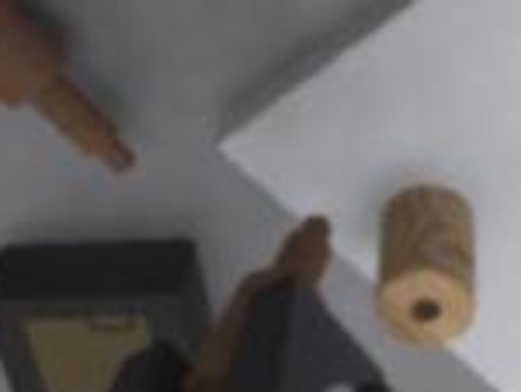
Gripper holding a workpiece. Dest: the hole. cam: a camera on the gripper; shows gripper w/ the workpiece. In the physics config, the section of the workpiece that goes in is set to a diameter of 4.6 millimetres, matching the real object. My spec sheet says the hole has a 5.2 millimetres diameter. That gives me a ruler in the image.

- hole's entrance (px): (425, 311)
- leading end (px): (318, 225)
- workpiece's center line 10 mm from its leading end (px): (301, 261)
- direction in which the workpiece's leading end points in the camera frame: [0.11, -0.43, 0.89]
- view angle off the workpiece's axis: 34 degrees
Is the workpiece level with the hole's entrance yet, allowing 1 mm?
no
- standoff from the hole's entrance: 5.9 mm
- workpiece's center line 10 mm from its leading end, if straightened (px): (312, 270)
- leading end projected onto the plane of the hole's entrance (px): (322, 200)
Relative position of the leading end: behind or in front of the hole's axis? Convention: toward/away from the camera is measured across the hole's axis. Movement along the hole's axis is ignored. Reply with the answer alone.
in front
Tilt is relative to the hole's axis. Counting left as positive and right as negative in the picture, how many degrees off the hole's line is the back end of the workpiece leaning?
9°
